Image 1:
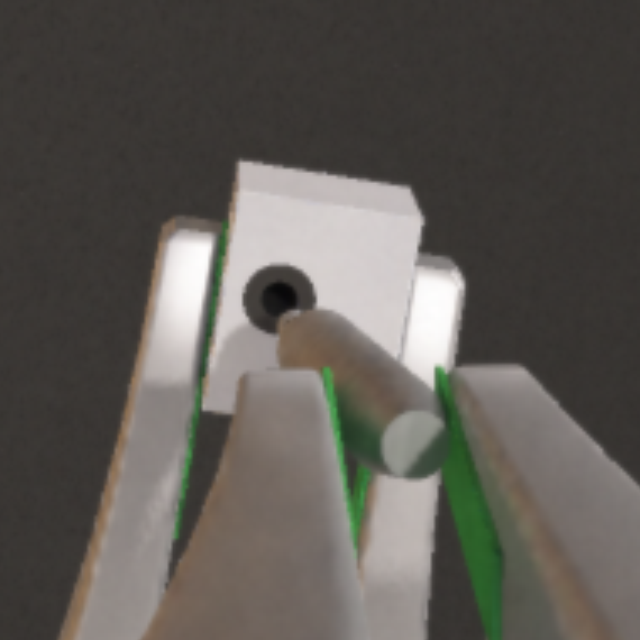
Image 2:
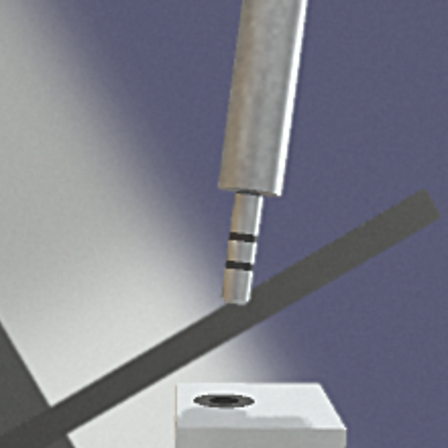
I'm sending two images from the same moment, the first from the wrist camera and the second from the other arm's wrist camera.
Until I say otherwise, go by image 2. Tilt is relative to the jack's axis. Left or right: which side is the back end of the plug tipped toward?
Right
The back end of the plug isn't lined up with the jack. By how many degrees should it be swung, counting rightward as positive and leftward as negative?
-6°
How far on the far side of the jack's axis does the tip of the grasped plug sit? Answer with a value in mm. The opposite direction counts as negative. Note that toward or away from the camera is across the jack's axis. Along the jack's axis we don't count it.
1
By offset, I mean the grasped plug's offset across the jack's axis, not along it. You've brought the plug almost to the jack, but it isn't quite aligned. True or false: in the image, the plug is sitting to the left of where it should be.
False
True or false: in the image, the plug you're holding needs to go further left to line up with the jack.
True
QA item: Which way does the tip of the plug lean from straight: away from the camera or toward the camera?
The tip leans 8° toward the camera.
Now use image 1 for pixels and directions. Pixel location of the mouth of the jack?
(279, 299)
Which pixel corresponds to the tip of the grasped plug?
(293, 326)
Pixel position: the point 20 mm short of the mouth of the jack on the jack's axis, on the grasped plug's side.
(283, 352)
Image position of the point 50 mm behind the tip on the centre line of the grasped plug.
(404, 434)
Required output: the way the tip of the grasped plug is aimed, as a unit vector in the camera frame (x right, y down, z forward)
[-0.16, -0.09, 0.98]
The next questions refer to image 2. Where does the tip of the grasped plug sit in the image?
(234, 303)
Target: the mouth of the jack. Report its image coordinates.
(224, 400)
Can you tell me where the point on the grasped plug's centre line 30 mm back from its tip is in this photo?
(266, 62)
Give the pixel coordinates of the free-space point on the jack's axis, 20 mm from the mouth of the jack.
(227, 242)
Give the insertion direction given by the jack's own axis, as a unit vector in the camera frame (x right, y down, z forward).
[-0.01, 0.98, 0.18]
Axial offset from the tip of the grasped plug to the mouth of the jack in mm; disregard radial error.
12 mm
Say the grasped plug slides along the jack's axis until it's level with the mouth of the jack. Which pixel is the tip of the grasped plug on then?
(232, 399)
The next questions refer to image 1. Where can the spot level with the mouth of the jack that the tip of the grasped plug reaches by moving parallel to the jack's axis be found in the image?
(290, 295)
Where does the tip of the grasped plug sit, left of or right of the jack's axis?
Right
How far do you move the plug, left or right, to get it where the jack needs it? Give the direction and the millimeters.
1 mm left
